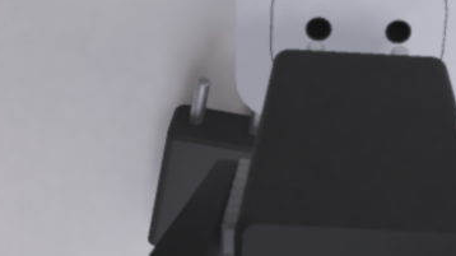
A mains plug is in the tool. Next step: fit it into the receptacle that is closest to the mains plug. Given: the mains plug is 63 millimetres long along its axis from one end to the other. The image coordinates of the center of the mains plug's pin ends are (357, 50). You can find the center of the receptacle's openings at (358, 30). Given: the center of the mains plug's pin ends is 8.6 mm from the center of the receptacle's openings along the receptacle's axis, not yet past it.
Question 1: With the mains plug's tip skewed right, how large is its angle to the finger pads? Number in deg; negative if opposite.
0
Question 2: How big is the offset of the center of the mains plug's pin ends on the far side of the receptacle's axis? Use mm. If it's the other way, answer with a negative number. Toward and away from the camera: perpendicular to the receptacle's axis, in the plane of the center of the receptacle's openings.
1
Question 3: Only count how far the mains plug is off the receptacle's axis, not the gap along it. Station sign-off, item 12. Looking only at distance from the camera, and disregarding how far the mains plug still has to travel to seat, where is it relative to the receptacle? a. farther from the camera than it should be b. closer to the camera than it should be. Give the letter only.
a
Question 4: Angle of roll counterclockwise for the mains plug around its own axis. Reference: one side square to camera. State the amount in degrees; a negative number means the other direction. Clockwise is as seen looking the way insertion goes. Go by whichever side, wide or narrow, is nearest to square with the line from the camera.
-4
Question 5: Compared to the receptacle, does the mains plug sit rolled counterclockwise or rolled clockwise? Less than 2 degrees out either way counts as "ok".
ok
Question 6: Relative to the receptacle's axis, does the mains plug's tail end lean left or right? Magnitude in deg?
2 degrees left
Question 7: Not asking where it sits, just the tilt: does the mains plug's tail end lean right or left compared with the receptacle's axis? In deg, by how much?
2 degrees left
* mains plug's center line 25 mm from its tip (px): (359, 114)
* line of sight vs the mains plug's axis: 28 degrees
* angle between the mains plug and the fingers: 2 degrees
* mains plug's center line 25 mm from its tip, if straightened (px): (364, 114)
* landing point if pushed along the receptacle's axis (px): (356, 33)
